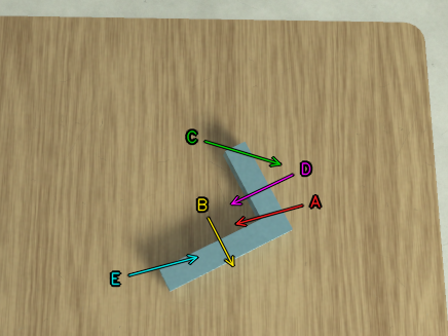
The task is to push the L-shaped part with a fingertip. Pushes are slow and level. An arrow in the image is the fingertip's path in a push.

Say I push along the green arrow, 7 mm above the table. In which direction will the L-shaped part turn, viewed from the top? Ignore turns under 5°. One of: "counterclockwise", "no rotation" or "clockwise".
clockwise
